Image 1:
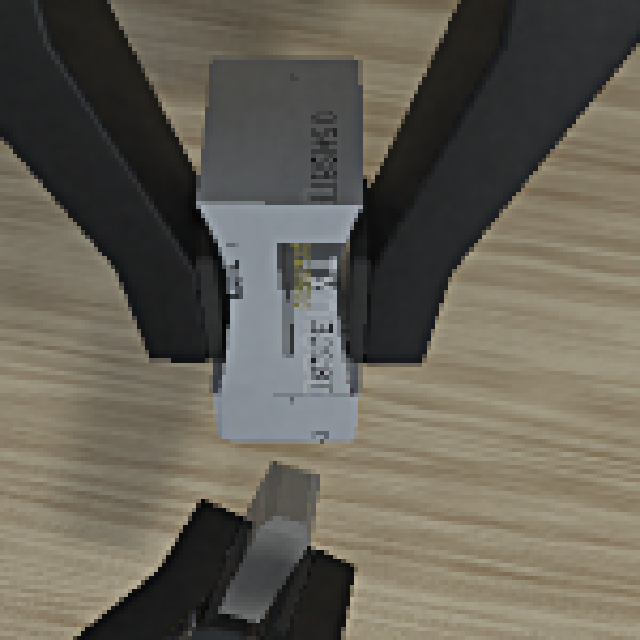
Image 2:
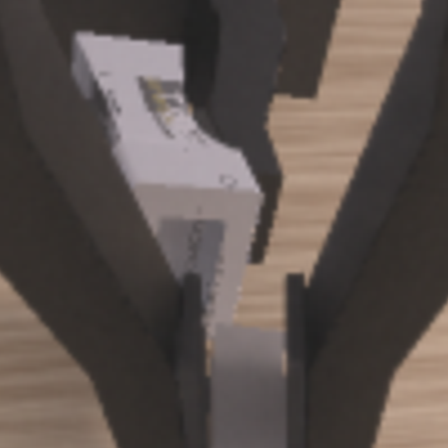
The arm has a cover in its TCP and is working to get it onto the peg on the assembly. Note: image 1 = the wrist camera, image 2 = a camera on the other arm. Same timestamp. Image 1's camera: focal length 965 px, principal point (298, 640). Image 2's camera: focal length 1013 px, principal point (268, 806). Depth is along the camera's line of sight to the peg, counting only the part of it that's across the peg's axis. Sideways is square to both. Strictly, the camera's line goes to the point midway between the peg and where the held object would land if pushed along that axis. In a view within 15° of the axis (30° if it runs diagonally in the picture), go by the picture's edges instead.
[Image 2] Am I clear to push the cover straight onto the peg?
No. Tilt the cover's back end 18 degrees to the right, pivoting on its leading end. Turn it 6 degrees clockwise, as seen from its back end. Shift the cover 9.2 mm to the right and 2.9 mm toward the viewer. Then push it straight on.

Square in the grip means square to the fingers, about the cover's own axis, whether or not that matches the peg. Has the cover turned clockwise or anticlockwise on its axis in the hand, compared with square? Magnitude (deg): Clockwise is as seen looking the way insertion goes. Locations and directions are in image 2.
0 degrees
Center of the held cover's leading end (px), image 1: (289, 375)
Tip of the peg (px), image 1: (294, 494)
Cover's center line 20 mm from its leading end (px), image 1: (286, 273)
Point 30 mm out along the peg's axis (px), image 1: (351, 392)
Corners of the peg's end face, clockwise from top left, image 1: (283, 466), (312, 475), (305, 523), (275, 515)
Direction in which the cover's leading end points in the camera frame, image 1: [0.01, 0.44, 0.90]
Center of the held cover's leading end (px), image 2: (185, 267)
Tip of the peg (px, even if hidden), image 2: (243, 362)
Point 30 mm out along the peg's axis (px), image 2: (244, 236)
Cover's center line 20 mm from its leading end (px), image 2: (152, 192)
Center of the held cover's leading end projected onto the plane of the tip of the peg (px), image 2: (179, 376)
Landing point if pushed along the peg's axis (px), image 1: (248, 464)

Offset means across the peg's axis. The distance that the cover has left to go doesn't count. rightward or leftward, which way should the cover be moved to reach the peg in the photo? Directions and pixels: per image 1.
rightward

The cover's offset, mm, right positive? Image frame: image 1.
-9.5 mm
